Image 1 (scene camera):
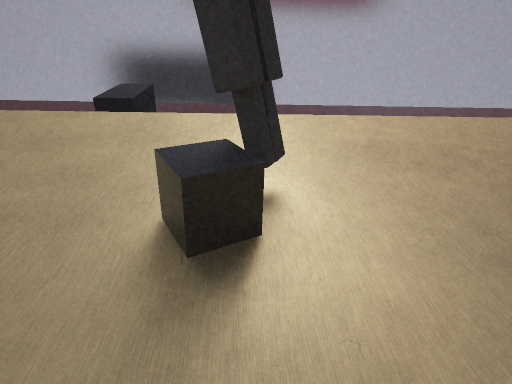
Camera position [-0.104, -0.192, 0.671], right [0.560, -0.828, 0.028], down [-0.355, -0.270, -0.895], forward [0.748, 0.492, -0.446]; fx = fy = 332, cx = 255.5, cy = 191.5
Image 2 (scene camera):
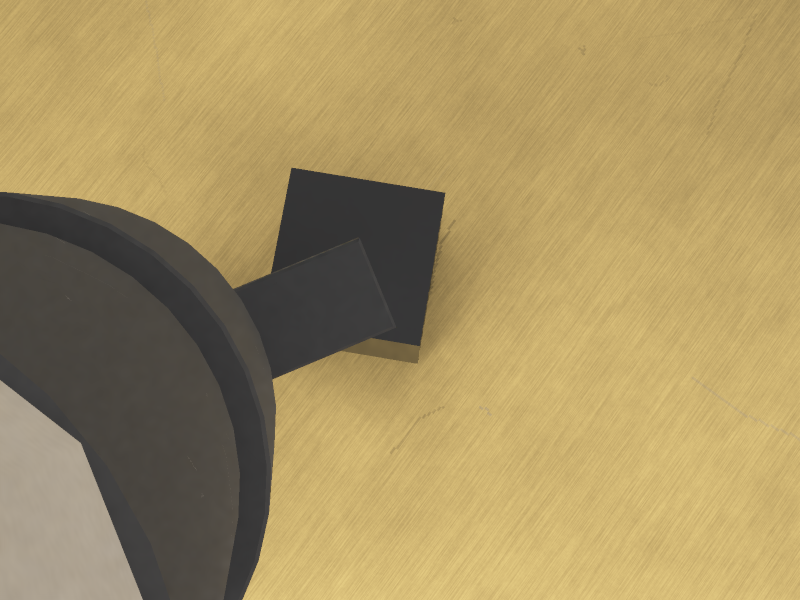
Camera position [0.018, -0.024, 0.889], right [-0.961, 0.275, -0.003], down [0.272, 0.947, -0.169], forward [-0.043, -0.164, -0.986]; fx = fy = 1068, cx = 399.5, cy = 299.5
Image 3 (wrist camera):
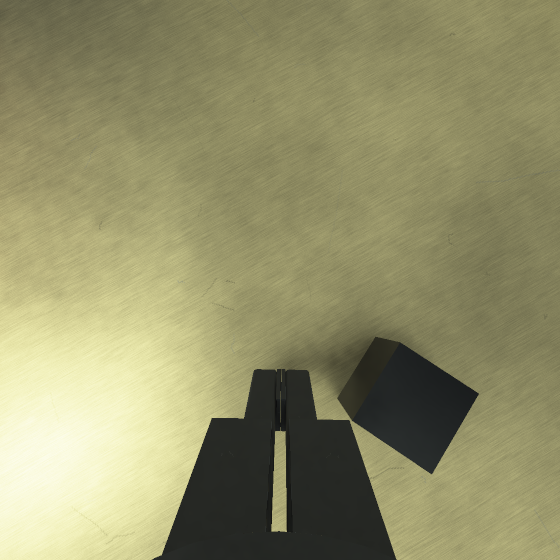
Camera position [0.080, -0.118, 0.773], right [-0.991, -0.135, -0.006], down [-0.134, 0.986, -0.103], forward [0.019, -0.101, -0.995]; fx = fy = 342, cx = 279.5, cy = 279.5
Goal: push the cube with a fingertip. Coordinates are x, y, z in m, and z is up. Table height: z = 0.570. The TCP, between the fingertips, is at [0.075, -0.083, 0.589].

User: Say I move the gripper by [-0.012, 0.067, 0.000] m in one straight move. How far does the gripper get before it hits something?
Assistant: All the way
